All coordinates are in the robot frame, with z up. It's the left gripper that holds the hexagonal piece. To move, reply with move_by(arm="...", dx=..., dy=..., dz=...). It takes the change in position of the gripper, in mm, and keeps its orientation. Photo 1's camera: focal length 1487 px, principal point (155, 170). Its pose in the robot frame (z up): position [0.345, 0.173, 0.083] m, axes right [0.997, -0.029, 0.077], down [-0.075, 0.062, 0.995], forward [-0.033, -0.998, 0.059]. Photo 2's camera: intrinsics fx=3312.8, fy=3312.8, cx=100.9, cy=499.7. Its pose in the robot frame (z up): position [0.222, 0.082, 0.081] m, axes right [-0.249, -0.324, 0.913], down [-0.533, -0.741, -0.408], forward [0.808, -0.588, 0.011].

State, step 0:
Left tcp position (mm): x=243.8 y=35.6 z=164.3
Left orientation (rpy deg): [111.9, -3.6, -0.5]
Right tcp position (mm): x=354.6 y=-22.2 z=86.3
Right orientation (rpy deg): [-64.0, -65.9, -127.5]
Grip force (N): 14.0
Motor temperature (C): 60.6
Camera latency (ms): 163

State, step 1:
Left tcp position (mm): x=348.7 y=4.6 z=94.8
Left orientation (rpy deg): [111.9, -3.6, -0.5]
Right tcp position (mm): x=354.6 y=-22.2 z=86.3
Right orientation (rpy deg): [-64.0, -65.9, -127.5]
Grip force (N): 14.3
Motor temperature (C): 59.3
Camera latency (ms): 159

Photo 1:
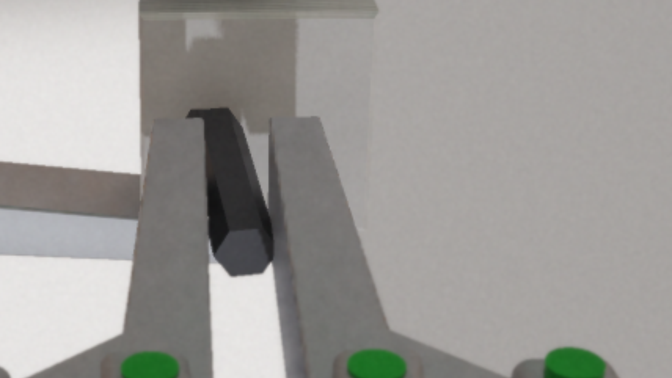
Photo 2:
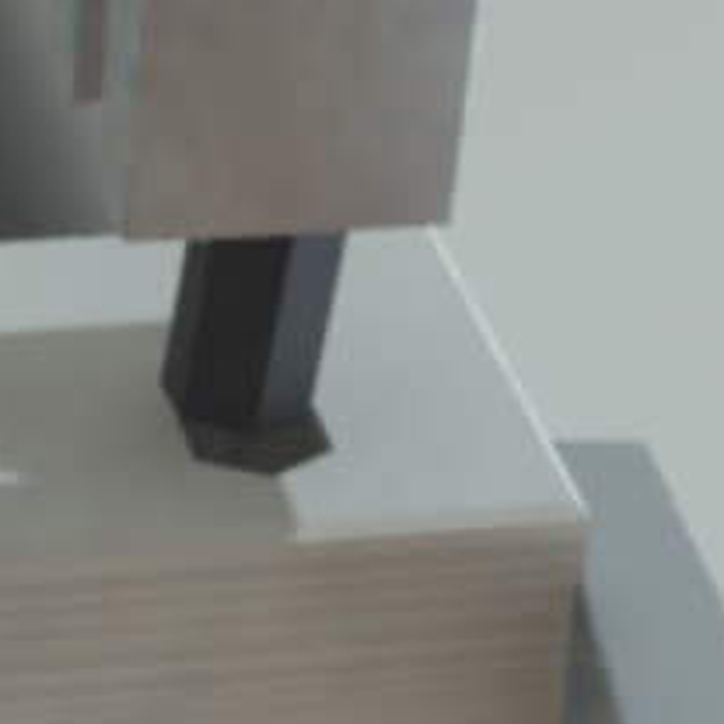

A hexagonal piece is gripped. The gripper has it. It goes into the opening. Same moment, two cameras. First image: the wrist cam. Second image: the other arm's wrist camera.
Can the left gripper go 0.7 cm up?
move_by(arm="left", dx=0.0, dy=0.0, dz=7.0)
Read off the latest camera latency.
159 ms
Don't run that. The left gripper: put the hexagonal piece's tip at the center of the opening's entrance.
move_by(arm="left", dx=-0.8, dy=-1.4, dz=0.4)
